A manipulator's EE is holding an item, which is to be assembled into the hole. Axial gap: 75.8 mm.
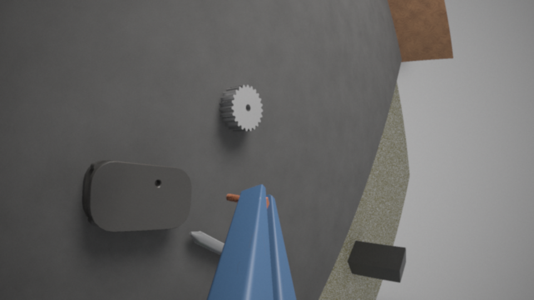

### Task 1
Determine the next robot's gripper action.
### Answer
It's lined up and straight, so guide it straight in.
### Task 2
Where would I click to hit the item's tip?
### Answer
x=228, y=197
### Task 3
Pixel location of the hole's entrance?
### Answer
x=158, y=183
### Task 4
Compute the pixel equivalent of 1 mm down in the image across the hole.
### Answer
1.3
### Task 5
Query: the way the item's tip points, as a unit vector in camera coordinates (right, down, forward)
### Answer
[-0.79, -0.02, 0.61]
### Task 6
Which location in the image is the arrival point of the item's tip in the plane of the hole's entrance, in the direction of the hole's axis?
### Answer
x=158, y=183
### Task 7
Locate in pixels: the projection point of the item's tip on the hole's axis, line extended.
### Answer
x=228, y=197
